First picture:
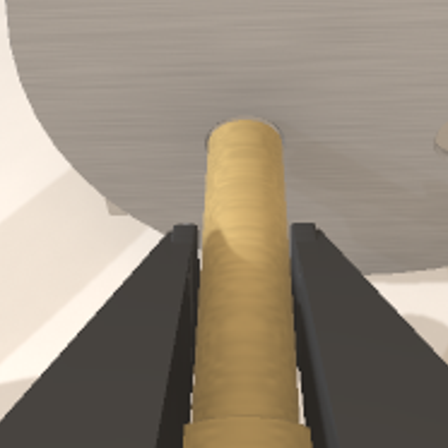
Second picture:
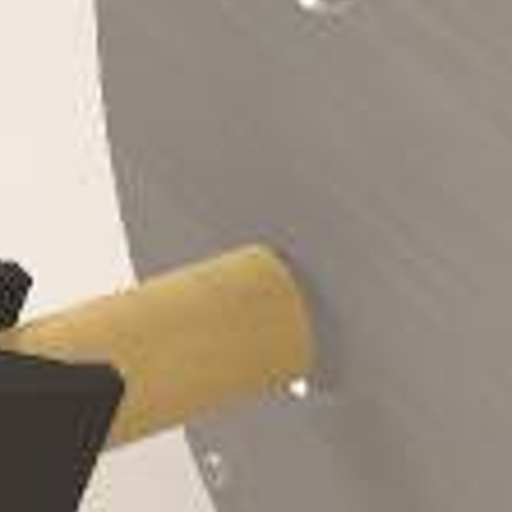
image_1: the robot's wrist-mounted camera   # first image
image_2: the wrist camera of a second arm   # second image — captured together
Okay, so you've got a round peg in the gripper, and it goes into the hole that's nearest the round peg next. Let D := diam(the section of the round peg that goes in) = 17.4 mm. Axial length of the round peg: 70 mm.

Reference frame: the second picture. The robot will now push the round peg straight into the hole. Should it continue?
Not yet. Move the round peg 2.7 mm toward the bottom of the picture and 2.5 mm to the far side. Then push it straight in.
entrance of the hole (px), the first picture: [245, 144]
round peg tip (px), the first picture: [245, 145]
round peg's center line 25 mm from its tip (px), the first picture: [245, 239]
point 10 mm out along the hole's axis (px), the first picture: [245, 177]
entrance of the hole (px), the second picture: [297, 328]
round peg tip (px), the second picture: [273, 313]
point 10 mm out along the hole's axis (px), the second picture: [228, 354]
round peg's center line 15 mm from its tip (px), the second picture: [166, 352]
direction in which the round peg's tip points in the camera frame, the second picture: [0.89, -0.27, 0.36]
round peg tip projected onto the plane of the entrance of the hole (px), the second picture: [298, 304]
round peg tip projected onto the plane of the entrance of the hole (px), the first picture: [245, 134]
